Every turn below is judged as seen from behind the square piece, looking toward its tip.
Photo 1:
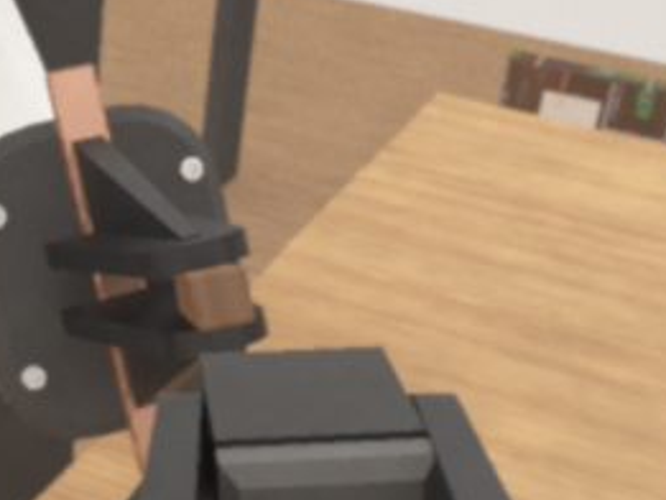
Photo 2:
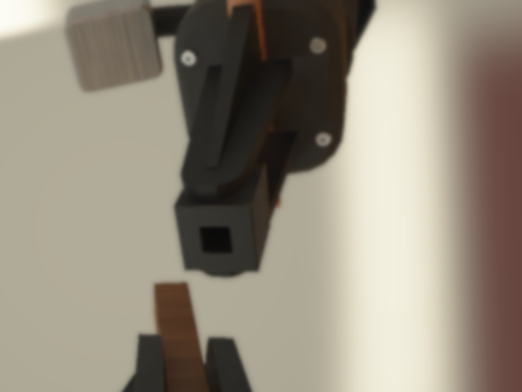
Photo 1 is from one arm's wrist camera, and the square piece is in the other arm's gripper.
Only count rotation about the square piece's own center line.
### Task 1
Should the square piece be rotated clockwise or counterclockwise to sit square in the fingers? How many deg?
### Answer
Clockwise, 2°

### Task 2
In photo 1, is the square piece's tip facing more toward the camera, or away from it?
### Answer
Toward

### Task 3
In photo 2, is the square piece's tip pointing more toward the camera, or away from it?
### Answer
Away
